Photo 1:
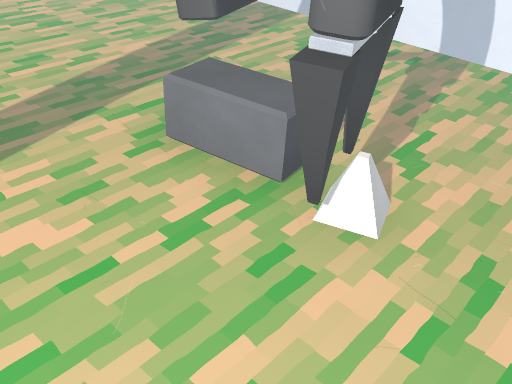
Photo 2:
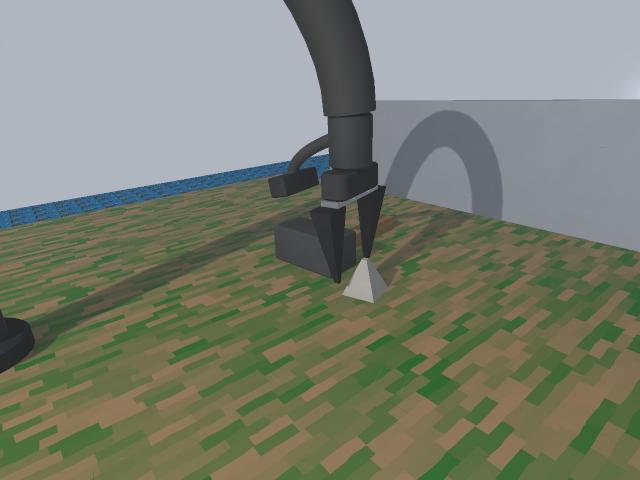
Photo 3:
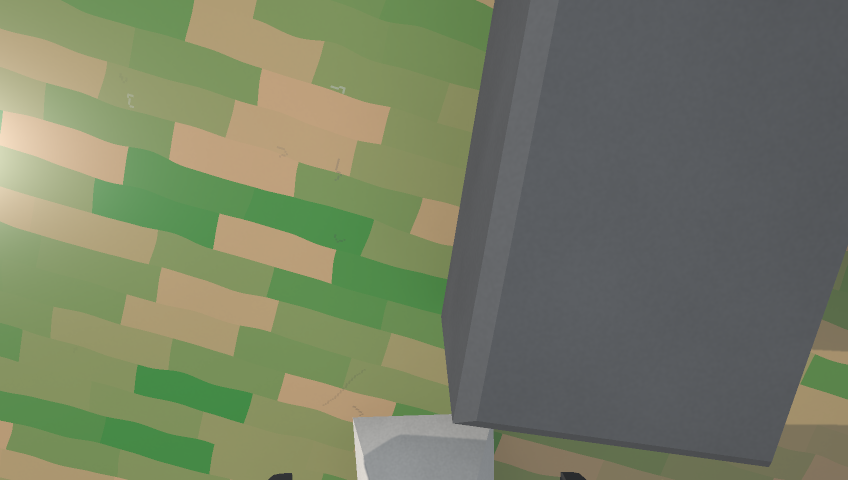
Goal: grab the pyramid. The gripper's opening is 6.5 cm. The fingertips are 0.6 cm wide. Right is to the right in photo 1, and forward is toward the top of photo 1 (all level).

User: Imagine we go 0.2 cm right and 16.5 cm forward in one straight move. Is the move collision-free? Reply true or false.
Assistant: false
